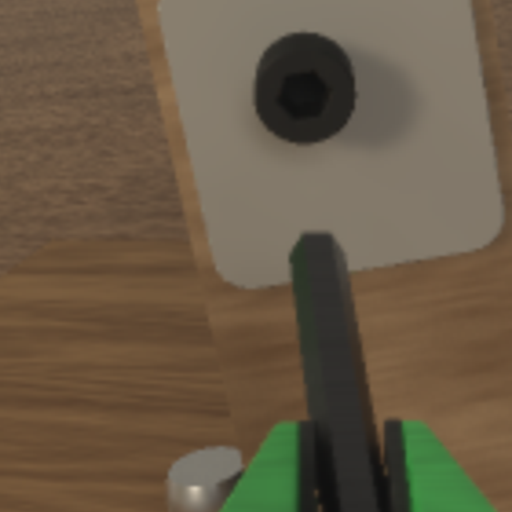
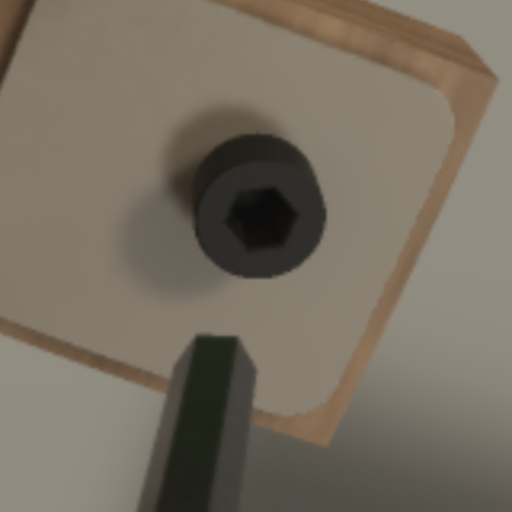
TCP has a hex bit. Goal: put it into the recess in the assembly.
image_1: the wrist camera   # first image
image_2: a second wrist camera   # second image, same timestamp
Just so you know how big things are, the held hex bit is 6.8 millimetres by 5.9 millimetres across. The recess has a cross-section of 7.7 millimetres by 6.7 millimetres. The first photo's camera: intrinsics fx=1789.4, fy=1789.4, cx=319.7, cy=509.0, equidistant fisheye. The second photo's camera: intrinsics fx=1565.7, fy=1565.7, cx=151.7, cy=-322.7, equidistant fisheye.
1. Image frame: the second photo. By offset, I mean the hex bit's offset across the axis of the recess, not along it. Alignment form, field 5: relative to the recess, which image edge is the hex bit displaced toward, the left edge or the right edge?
Left edge
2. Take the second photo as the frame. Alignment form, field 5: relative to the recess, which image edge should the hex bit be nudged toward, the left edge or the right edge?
Right edge
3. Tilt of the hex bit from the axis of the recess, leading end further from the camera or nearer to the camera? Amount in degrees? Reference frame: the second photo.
Further, 1 degree
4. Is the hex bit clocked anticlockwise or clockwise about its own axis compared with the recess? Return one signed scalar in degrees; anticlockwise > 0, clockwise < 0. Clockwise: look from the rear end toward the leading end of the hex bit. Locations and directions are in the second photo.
-10
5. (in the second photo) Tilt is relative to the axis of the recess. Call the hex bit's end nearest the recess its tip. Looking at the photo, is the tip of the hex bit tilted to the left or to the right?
To the right.
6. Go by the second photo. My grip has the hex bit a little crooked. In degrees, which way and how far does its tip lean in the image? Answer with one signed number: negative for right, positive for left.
-7°
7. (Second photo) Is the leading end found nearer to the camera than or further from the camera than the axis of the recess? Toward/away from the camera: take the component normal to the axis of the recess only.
Nearer
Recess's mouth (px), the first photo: [304, 96]
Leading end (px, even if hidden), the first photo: [316, 252]
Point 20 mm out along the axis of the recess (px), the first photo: [305, 139]
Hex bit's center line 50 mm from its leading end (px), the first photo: [351, 486]
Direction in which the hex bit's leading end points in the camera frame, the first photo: [-0.07, -0.58, 0.81]
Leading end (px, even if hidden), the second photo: [216, 365]
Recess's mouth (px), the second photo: [260, 219]
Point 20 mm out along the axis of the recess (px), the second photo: [273, 288]
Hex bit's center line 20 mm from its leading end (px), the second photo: [193, 479]
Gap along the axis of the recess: 43.6 mm
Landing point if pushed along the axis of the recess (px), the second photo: [200, 197]
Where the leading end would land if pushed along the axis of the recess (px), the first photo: [313, 143]
